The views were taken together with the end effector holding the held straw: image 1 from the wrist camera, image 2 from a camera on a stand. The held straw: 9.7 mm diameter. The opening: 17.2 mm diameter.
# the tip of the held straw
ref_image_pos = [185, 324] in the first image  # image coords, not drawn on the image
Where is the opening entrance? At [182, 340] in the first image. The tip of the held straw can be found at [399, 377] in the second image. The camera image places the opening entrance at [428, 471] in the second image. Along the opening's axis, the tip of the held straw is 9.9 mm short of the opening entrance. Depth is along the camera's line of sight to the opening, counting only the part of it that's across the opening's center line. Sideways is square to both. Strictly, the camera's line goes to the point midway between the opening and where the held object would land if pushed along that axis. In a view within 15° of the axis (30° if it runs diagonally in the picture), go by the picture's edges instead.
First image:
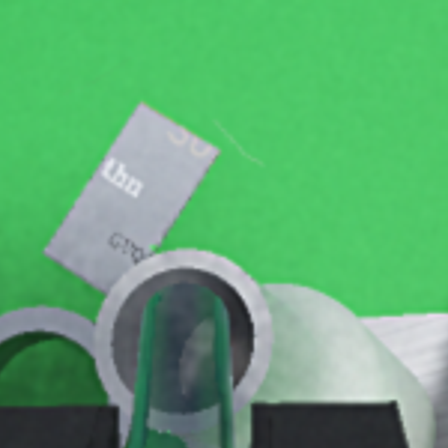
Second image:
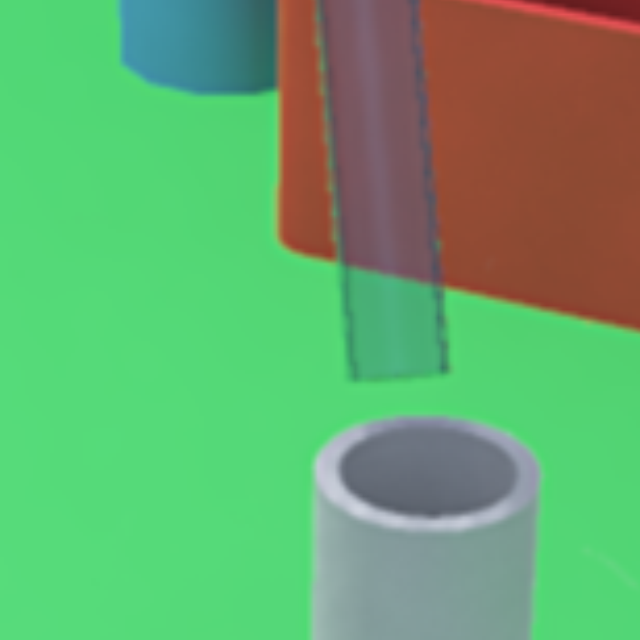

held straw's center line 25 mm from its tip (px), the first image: [183, 420]
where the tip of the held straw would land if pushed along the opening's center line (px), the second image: [396, 468]
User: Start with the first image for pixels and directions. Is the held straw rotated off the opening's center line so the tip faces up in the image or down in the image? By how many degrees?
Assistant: up, 19 degrees
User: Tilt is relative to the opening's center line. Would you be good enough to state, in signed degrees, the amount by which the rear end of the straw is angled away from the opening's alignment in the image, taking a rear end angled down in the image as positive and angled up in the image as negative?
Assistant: +19°
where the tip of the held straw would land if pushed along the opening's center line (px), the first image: [207, 336]
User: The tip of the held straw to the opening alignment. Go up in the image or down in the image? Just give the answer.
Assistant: down
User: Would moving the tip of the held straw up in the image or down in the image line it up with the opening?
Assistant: down
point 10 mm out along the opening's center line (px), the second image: [431, 379]
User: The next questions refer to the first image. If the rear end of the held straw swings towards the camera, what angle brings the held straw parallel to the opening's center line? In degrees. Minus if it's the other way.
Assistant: -27
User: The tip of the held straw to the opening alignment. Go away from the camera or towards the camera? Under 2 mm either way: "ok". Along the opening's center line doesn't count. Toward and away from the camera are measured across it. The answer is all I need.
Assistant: away
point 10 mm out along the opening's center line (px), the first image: [158, 328]
